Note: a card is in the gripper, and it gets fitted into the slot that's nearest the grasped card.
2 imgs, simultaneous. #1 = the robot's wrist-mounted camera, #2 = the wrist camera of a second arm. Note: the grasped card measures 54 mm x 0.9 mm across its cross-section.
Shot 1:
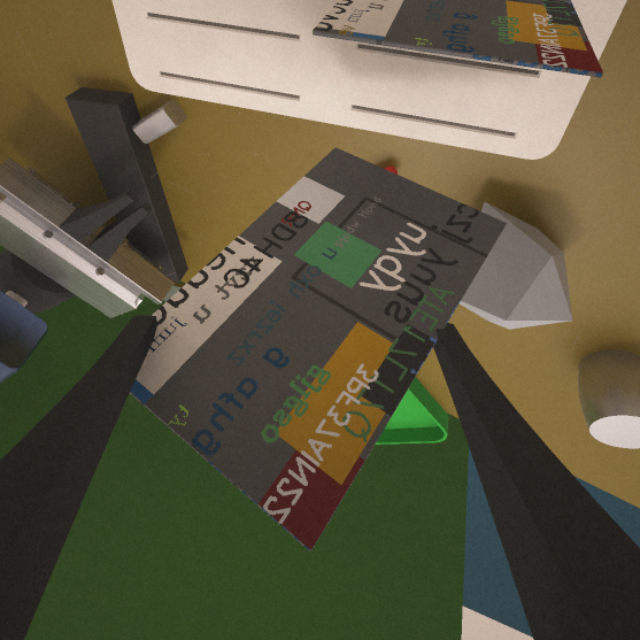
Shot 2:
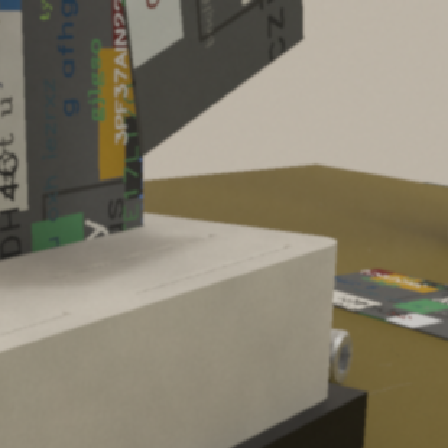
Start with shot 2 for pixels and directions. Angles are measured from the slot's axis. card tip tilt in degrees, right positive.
5.3
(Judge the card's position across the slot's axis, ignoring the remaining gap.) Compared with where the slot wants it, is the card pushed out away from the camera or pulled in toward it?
Pulled in
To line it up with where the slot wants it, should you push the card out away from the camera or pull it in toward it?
Push out
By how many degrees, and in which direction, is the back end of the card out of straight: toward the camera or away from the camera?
20.1°, toward the camera
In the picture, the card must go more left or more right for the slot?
More left
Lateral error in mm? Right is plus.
1.2 mm
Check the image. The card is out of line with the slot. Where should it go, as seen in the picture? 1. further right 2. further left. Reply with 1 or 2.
2
